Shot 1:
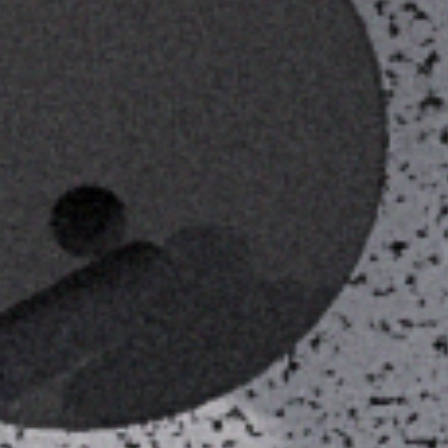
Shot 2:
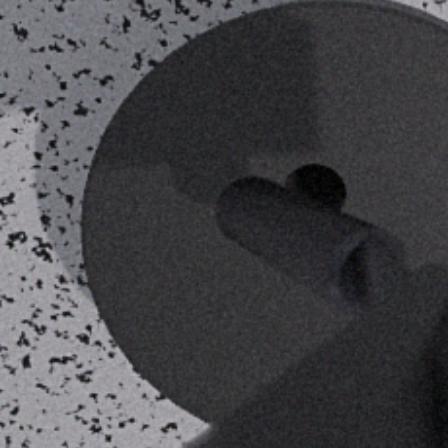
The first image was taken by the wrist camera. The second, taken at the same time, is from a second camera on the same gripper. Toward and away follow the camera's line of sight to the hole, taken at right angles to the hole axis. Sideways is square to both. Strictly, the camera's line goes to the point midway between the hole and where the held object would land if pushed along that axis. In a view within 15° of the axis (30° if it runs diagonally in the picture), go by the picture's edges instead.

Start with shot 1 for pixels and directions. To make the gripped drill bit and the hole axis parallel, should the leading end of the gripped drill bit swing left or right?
left
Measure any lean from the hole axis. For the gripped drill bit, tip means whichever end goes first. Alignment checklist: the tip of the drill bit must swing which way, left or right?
left
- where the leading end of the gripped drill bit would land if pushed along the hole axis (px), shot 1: (147, 240)
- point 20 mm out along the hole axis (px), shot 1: (83, 282)
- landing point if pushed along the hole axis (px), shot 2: (264, 185)
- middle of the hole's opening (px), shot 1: (88, 222)
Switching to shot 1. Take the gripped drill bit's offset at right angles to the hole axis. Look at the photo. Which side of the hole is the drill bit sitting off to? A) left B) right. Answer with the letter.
B
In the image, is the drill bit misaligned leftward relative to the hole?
No
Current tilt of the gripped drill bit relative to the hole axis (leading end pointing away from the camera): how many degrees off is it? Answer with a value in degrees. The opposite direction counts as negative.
0
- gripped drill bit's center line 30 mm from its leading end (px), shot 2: (348, 261)
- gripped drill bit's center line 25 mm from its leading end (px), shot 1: (23, 350)
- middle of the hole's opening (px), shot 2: (314, 194)
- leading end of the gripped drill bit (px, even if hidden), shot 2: (248, 208)
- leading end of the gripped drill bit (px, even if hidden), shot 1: (148, 275)
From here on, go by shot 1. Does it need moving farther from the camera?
No.
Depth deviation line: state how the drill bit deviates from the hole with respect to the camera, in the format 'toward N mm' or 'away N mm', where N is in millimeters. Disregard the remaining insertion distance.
away 2.1 mm
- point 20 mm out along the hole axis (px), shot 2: (295, 236)
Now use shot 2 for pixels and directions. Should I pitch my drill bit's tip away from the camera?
No.
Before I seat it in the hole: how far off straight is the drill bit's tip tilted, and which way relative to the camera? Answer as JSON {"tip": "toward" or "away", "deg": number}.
{"tip": "away", "deg": 18}
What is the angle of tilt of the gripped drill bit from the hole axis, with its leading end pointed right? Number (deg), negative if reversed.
-24
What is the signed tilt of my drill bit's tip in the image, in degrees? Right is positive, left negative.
-24°
